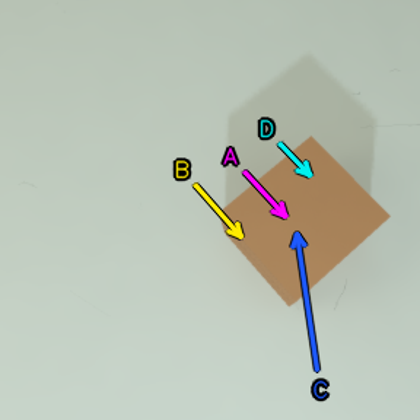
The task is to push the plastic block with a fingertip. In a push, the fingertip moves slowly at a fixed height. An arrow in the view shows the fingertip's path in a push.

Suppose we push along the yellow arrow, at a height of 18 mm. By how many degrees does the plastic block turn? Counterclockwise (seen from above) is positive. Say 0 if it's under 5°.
19
